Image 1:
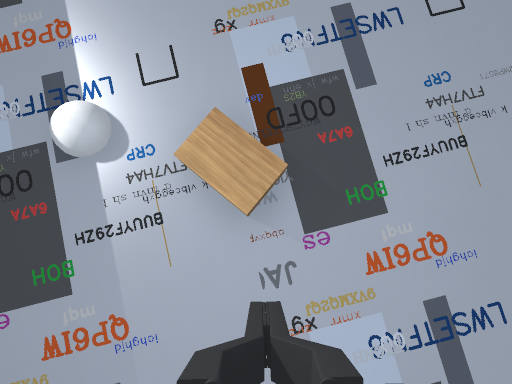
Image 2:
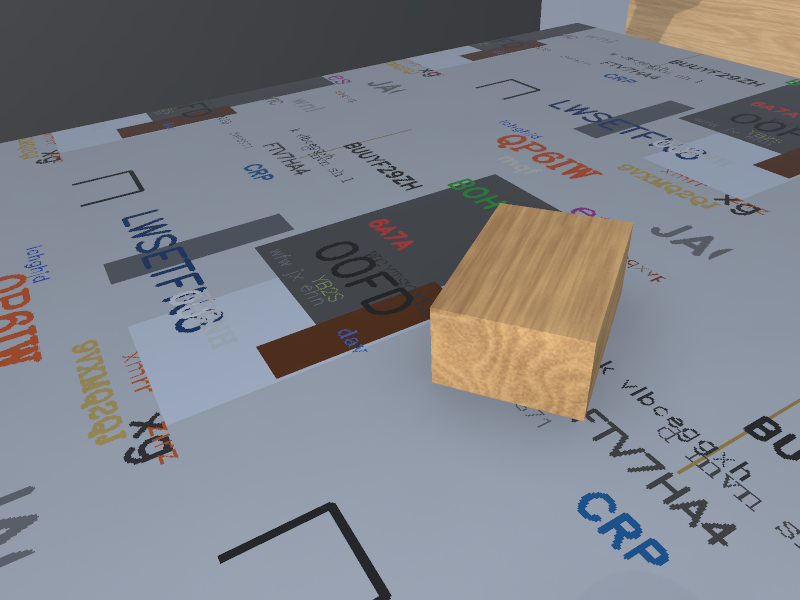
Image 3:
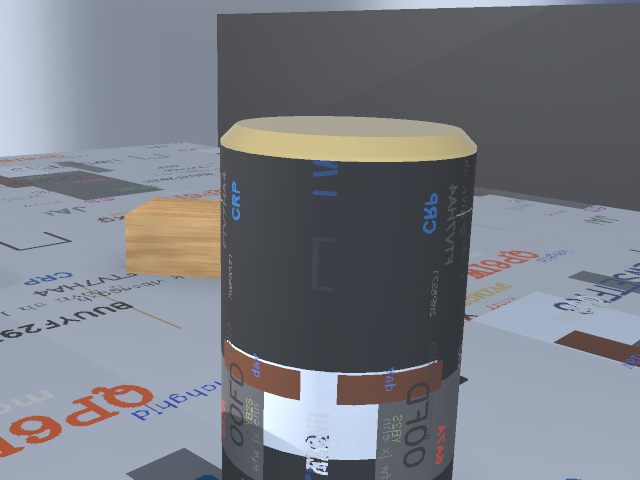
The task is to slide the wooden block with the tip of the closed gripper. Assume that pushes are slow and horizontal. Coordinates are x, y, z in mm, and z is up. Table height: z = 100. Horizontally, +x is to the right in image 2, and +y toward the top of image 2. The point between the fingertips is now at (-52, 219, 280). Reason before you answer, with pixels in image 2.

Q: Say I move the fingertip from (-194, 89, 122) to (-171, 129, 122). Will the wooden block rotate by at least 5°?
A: Center of mass: (537, 299)
Path: (449, 416) to (501, 341)
Looking along the push, its line passes 1 mm left of the center of mass.
That leaves almost no lever to turn it.
Answer: No
